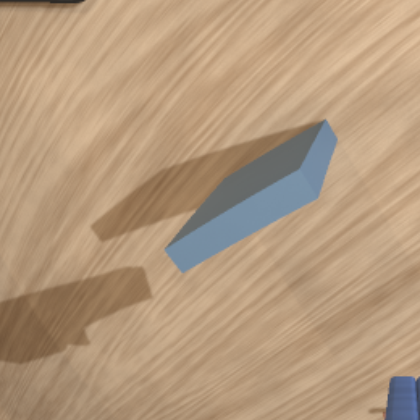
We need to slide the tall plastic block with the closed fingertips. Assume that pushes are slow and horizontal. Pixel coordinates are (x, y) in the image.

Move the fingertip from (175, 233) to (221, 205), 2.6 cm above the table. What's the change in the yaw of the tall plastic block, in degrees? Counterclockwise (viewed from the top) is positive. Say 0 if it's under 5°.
0
